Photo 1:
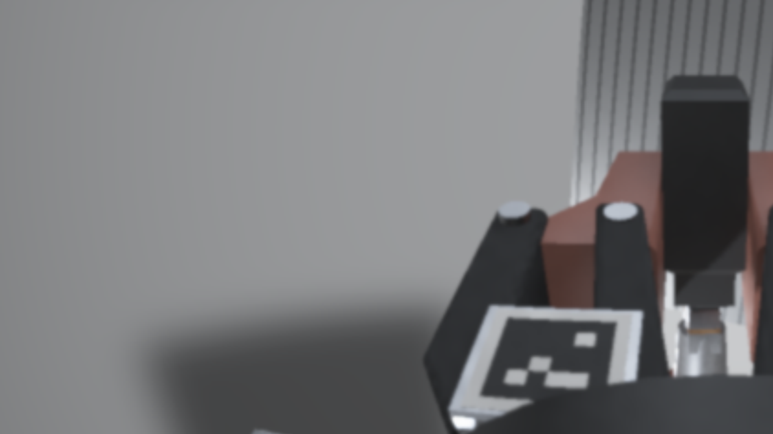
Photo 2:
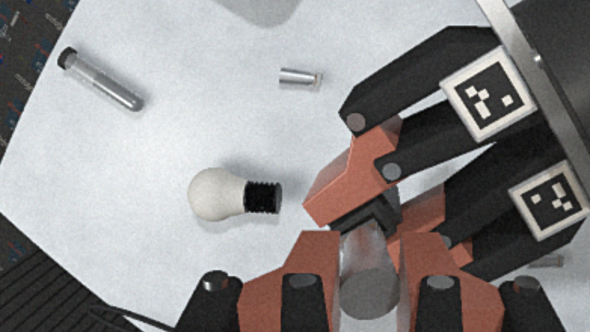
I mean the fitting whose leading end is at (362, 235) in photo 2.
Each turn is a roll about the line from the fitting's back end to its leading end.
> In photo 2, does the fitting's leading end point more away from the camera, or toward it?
away

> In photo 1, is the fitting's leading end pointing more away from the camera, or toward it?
toward

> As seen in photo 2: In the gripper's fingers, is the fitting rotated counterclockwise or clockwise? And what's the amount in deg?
counterclockwise, 31.1 deg

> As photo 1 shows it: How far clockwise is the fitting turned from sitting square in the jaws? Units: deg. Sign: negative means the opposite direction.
+31.1

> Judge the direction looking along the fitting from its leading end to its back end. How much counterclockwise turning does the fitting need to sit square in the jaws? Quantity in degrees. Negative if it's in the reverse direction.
+31.1

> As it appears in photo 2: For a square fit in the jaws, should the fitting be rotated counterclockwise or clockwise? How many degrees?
clockwise, 31.1 deg
